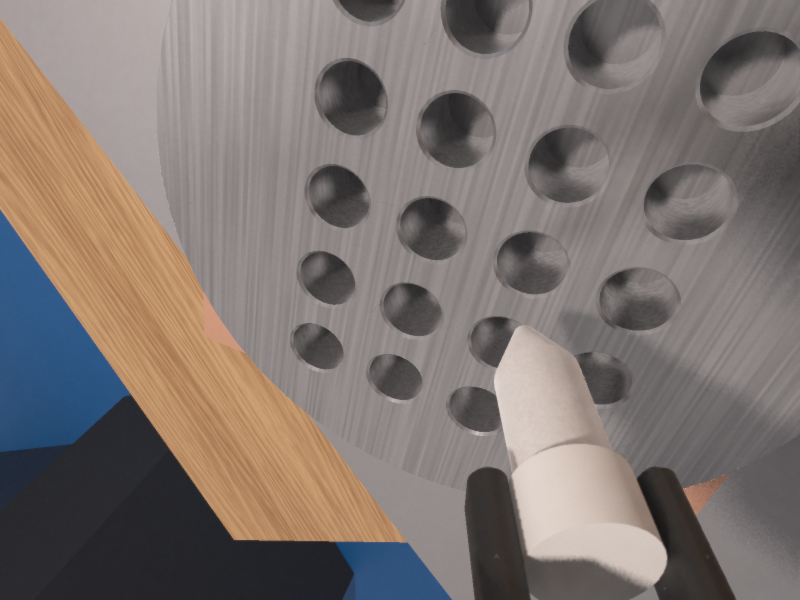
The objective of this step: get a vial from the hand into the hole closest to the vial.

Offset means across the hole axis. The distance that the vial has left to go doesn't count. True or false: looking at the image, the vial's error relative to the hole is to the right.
True

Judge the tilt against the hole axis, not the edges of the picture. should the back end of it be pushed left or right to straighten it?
left

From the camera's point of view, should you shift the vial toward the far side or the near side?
The near side

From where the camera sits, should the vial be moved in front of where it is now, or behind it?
in front
